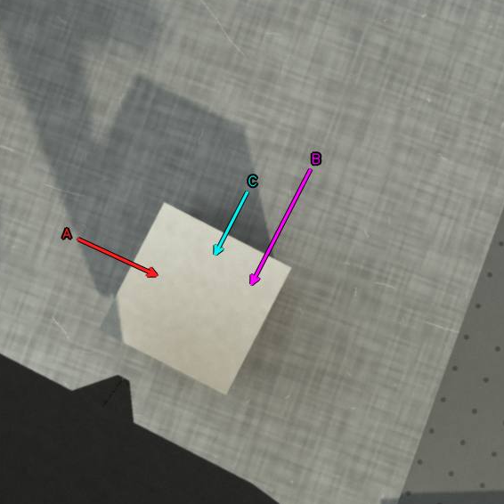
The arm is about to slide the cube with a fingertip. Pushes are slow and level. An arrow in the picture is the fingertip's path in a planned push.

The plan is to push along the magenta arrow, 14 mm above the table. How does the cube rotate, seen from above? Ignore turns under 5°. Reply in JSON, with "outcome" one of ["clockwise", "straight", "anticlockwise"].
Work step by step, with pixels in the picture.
The push goes from [310, 170] to [251, 283].
In the picture, it goes mostly down.
The center of mass is at [196, 294].
The push's line passes right of the center of mass.
Pushing down, right of the center of mass, turns it clockwise.
Answer: {"outcome": "clockwise"}
